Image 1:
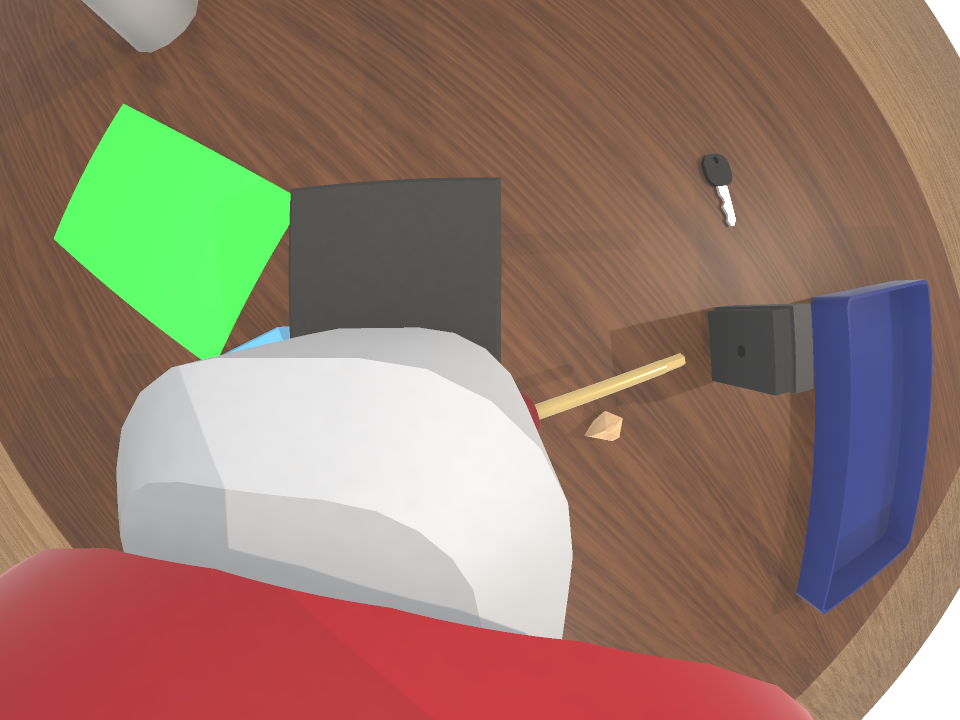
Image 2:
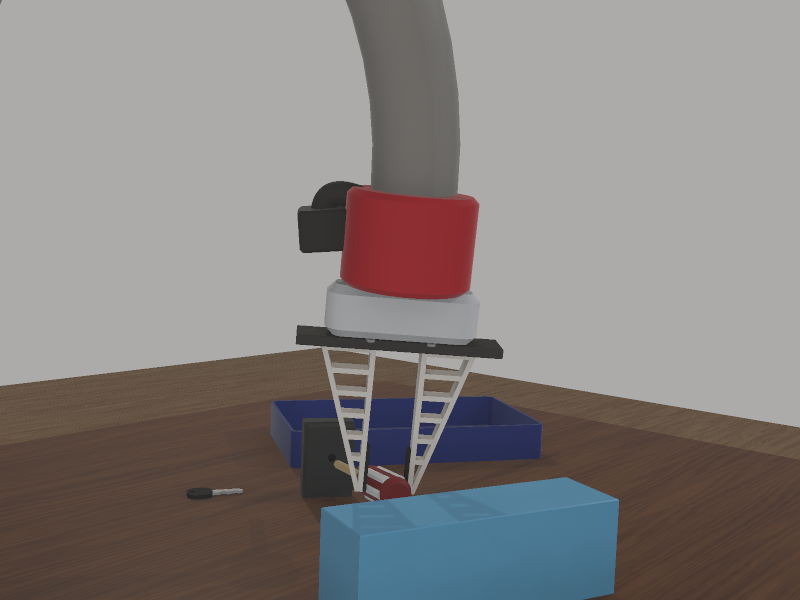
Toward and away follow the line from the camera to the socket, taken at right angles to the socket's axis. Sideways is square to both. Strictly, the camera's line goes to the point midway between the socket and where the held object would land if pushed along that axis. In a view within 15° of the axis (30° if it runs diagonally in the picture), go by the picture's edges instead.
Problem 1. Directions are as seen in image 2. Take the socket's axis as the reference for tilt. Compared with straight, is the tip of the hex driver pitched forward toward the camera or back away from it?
The tip is pitched back away from the camera.
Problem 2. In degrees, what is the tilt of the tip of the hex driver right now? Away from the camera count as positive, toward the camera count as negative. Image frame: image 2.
+1.6°
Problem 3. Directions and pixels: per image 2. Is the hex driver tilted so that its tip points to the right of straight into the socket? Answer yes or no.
no
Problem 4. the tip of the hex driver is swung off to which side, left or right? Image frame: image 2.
left
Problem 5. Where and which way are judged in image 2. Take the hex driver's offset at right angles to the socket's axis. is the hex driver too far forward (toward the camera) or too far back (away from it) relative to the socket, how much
too far forward, 5 mm
